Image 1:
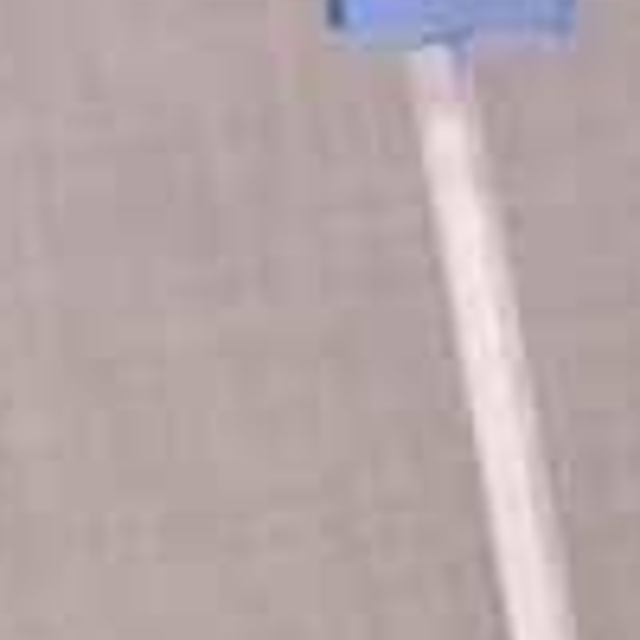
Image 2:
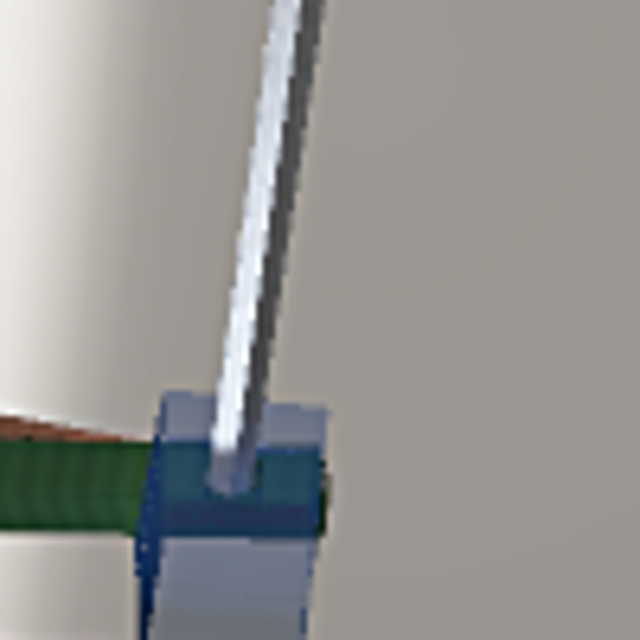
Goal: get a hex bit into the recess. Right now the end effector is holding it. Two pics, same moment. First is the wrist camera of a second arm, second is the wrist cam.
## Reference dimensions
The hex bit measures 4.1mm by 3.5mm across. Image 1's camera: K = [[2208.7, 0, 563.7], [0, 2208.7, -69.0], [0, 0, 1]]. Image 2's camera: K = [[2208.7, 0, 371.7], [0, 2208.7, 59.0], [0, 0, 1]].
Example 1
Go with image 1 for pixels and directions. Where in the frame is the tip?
[433, 40]

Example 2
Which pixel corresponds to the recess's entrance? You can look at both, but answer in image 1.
[452, 33]

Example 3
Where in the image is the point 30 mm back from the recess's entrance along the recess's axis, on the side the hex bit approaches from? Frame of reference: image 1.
[440, 505]

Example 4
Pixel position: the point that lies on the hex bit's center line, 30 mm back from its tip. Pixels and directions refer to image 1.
[519, 499]

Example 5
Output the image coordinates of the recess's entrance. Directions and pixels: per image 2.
[234, 472]

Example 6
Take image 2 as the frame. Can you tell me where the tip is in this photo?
[229, 480]

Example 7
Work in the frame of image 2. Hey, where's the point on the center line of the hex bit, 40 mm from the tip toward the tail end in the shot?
[285, 96]

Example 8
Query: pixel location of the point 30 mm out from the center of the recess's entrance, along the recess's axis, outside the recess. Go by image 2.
[242, 250]

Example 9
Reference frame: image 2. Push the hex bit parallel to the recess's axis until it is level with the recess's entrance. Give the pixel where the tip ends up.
[229, 484]

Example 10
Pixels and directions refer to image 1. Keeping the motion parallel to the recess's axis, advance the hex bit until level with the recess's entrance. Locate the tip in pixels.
[434, 33]

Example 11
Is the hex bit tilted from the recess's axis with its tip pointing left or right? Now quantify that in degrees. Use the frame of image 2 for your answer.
left, 4 degrees

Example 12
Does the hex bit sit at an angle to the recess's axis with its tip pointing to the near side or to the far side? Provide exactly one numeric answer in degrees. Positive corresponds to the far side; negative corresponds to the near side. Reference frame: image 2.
-12

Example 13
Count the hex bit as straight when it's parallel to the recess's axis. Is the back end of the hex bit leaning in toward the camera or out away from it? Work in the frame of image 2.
away

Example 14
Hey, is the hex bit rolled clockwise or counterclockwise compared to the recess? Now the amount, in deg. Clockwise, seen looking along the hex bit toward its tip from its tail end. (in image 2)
Can't tell exactly from this view: somewhere between 13 degrees clockwise and 18 degrees counterclockwise. I'd look again from closer, or from another side.

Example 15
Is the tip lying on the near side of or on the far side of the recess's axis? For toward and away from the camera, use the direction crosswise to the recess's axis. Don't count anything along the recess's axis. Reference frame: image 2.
near side

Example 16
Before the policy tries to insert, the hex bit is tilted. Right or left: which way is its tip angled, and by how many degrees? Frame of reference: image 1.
Left, 12 degrees

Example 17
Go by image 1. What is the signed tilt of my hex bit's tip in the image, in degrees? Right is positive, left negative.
-12°
